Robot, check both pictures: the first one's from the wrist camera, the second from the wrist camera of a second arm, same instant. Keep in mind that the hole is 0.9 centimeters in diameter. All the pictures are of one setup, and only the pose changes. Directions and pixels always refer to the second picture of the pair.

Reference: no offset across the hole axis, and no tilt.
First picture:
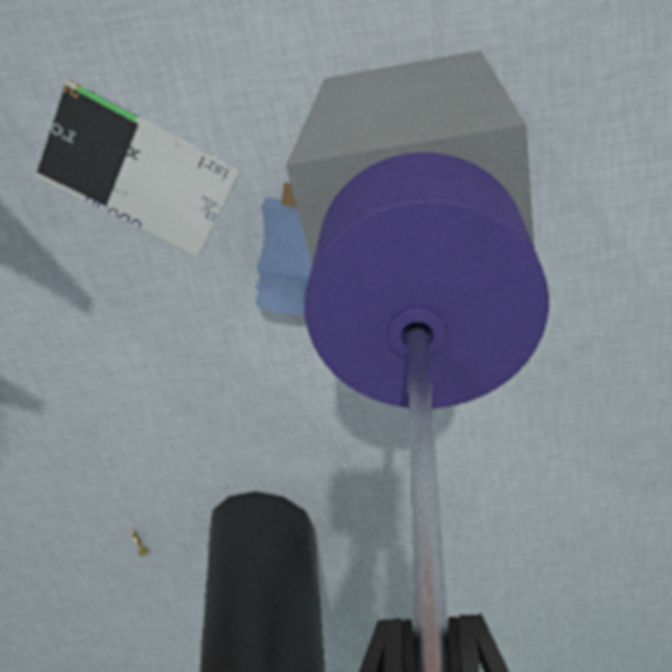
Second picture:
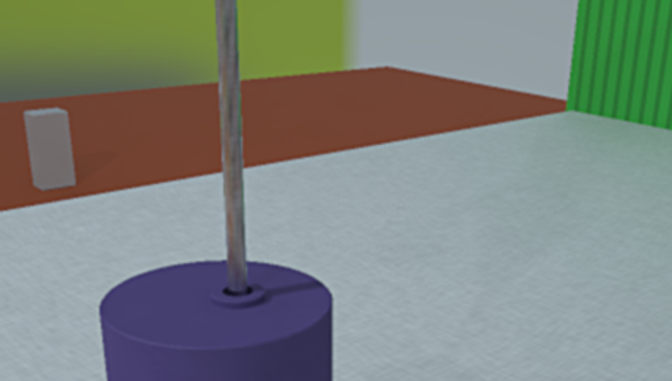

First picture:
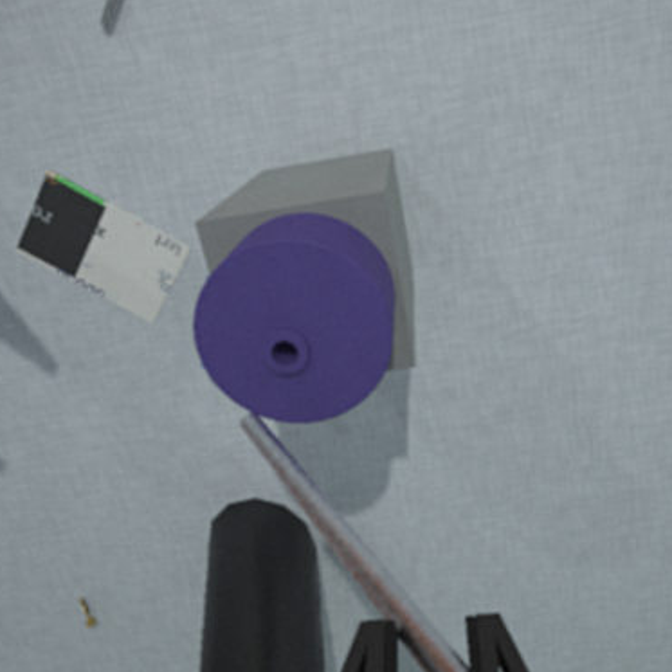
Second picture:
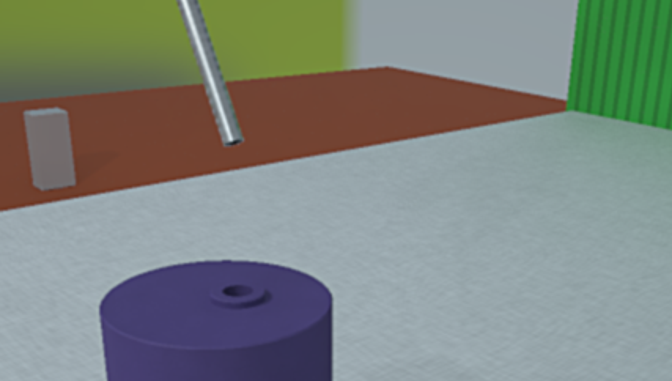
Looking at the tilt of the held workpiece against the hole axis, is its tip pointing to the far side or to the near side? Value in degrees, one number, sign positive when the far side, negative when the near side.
-28
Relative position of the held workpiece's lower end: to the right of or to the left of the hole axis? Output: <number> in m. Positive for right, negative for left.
0.0005
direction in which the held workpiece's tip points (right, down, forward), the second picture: [0.31, 0.95, 0.01]
